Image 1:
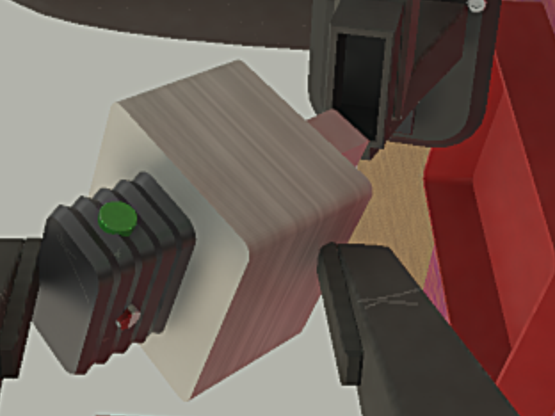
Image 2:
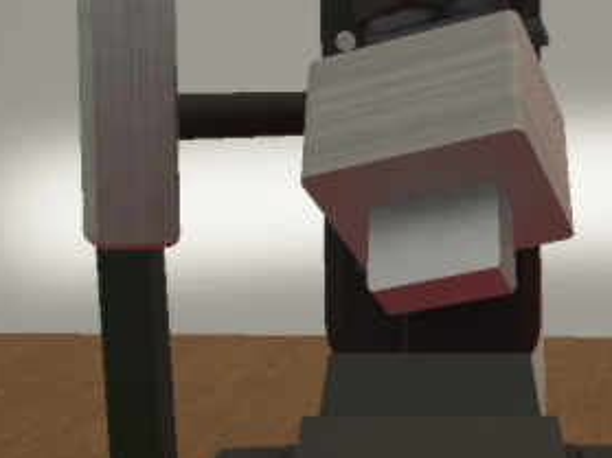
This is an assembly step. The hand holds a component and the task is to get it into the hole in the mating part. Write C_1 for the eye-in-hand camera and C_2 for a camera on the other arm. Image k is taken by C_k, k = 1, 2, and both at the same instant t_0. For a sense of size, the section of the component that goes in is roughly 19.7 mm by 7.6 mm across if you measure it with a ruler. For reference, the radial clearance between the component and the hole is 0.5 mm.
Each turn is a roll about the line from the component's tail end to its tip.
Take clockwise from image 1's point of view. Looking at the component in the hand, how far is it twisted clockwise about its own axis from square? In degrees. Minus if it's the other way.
20
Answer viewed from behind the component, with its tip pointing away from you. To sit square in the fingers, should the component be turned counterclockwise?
Yes
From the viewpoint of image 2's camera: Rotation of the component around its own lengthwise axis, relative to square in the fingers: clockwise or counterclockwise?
Counterclockwise
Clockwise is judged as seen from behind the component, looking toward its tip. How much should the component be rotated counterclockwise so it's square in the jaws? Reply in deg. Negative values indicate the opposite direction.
20
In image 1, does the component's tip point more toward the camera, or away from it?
Away
